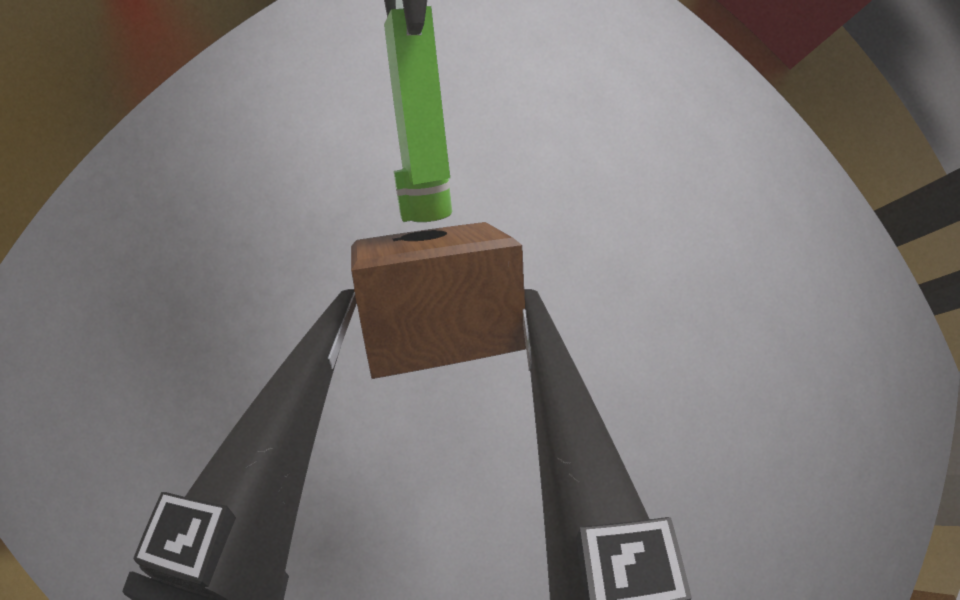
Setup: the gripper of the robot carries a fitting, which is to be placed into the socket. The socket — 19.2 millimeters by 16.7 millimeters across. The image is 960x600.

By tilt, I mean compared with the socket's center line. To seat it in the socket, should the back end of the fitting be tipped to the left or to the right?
right
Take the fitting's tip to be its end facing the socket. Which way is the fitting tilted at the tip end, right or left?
Right
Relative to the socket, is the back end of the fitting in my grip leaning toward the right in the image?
No
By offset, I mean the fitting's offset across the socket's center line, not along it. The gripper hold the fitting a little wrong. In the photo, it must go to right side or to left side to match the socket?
Left side
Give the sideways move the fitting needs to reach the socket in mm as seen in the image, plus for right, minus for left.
-3.1 mm
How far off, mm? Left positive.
-3.1 mm
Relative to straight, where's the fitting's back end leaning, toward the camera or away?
It's leaning toward the camera.
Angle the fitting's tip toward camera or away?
toward
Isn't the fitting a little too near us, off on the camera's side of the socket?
No
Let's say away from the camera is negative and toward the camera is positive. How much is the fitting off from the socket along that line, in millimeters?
-3.2 mm
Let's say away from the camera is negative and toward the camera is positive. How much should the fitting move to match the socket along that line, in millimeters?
+3.2 mm
